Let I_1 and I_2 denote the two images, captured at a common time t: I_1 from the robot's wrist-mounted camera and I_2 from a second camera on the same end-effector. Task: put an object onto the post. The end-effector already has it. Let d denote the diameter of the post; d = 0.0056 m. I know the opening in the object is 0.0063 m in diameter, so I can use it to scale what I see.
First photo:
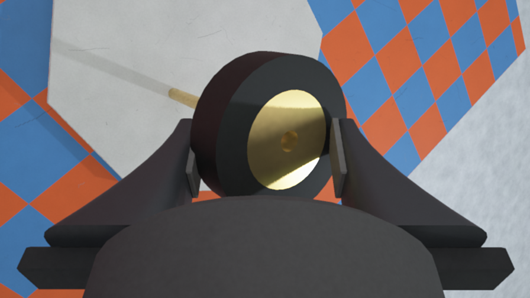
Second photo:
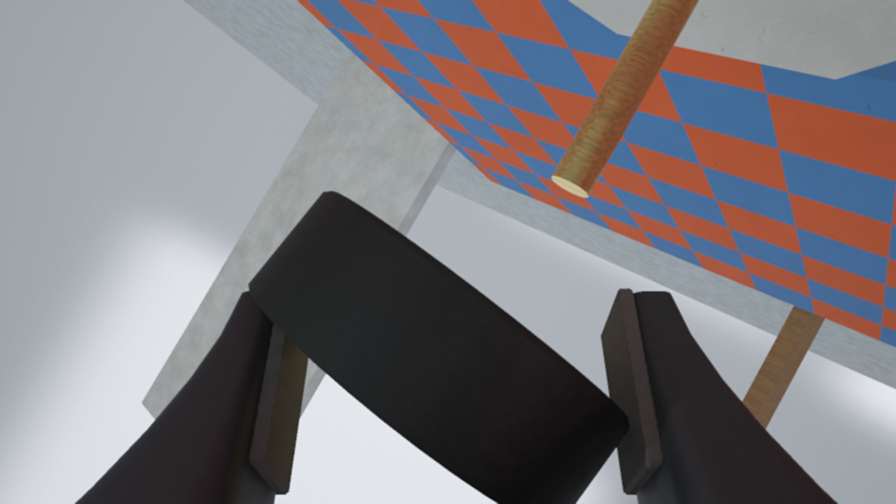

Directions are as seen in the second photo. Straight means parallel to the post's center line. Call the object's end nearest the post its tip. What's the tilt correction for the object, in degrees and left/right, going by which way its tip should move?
7.6° left
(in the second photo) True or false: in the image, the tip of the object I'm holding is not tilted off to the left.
True
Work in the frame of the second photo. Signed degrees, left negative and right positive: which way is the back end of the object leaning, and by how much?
-7.6°
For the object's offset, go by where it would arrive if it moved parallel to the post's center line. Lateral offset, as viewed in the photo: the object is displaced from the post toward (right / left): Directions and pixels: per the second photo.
Left
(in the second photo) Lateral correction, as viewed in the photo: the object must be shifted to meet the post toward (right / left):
Right
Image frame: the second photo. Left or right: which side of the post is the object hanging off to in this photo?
left
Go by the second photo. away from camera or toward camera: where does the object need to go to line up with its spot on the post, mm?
away from camera, 1.9 mm
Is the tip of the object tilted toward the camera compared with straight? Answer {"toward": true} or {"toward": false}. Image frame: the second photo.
{"toward": false}
